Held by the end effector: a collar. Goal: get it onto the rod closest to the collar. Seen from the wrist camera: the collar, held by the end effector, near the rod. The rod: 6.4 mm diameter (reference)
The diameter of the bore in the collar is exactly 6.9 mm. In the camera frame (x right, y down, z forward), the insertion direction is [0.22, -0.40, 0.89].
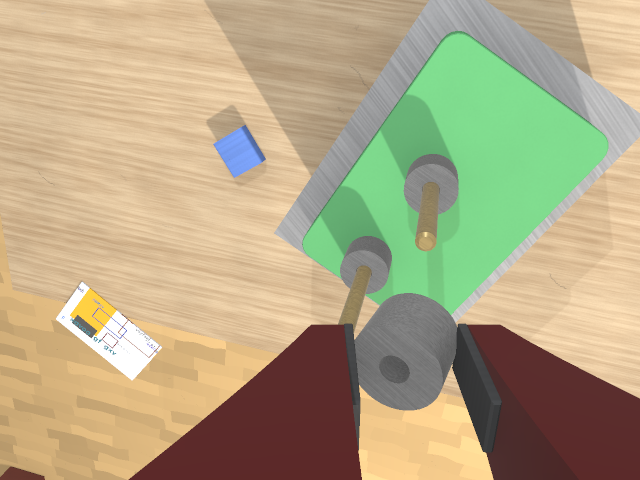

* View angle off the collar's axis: 36°
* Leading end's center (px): (415, 331)
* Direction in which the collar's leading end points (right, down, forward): [0.44, -0.36, 0.82]
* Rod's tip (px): (425, 243)
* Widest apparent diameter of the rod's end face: 14 px
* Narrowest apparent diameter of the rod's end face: 12 px

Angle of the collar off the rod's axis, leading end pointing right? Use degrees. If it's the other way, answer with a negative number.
13

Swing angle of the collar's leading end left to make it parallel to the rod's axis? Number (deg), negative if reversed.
13
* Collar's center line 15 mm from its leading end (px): (395, 367)

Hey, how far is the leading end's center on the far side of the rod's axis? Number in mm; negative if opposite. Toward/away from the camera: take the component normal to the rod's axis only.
6

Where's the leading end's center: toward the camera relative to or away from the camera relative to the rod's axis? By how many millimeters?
Away, 6 mm
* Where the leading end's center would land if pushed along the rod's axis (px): (422, 261)
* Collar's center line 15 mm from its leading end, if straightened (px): (411, 370)
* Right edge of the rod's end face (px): (432, 243)
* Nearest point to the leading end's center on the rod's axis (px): (418, 309)
